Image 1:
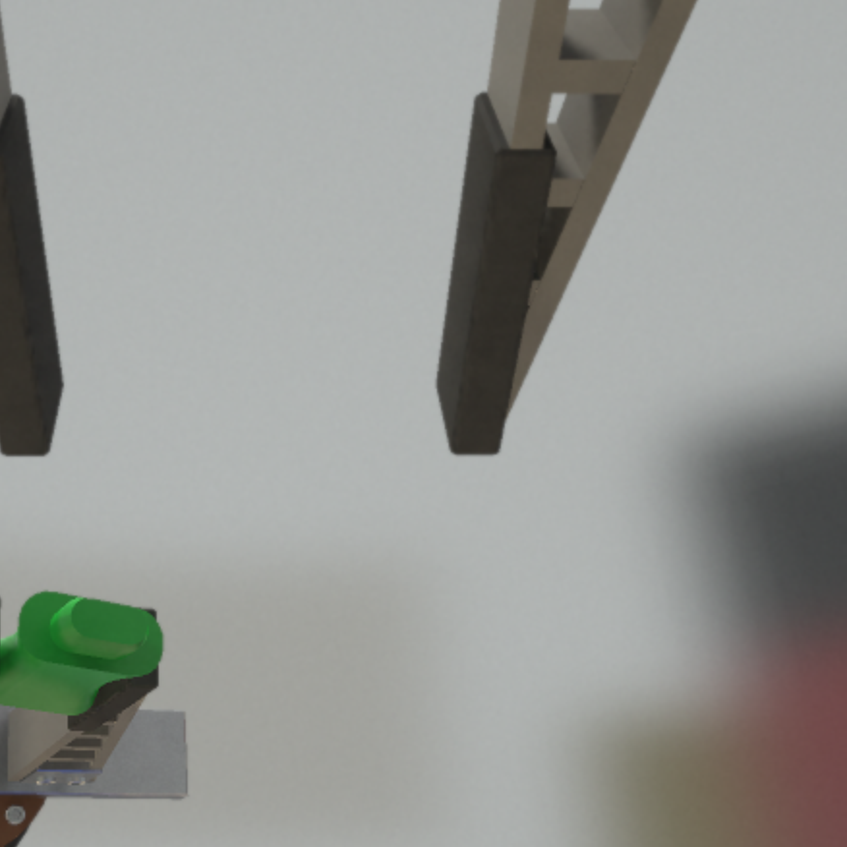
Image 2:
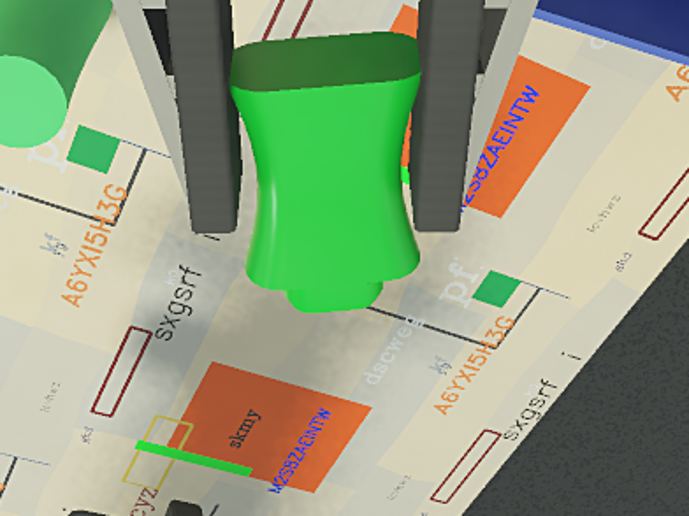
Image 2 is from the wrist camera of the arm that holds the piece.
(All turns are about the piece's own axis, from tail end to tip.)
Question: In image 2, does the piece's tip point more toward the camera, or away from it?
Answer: Away
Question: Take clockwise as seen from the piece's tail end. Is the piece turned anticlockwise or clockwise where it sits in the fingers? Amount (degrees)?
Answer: 5 deg anticlockwise
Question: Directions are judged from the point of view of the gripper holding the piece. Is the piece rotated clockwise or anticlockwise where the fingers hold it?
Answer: Anticlockwise
